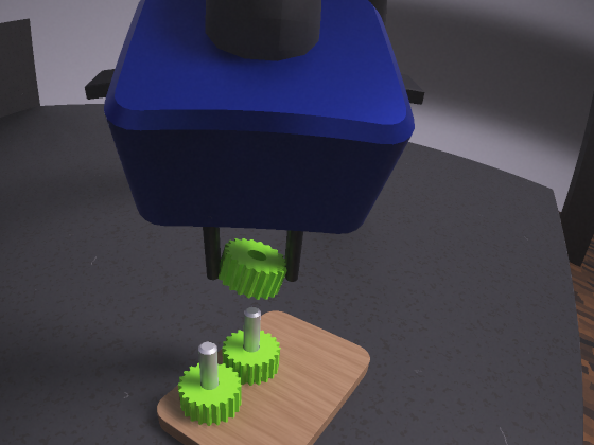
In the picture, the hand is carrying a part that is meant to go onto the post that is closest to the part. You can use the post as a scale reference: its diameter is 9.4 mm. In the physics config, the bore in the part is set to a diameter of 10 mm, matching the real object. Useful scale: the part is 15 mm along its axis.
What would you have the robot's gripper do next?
Swing the part's upper end 16° left, pivoting on its leading end. Shift the part 2.7 mm right and 1.3 mm toward the camera. Then push it straight on.
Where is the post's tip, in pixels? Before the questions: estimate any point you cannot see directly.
x=252, y=310
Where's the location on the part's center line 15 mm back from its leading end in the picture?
x=256, y=255
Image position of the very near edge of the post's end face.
x=252, y=313
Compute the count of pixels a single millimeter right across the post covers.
1.8
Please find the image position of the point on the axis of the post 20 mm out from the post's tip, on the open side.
x=253, y=279
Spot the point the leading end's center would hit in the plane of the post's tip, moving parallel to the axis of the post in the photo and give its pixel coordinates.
x=247, y=308
